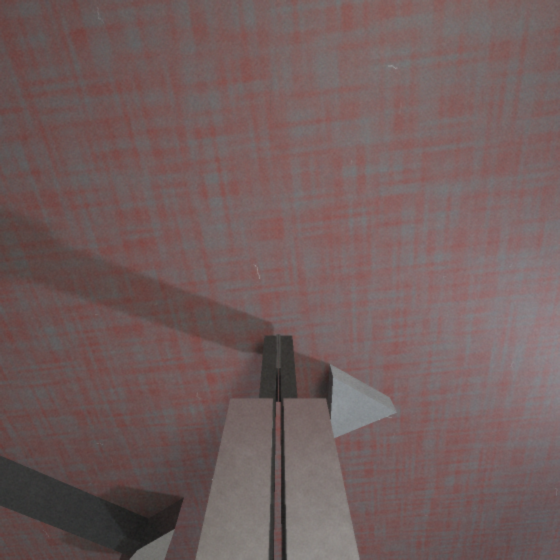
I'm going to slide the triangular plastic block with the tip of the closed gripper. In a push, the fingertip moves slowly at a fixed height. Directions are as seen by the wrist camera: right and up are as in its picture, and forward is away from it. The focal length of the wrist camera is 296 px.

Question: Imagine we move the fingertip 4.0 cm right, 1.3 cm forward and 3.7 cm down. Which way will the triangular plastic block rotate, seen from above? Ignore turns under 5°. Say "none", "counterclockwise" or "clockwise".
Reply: none

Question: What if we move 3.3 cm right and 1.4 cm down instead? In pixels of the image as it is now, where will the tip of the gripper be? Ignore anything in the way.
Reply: (333, 373)

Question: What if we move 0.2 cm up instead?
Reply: (278, 346)
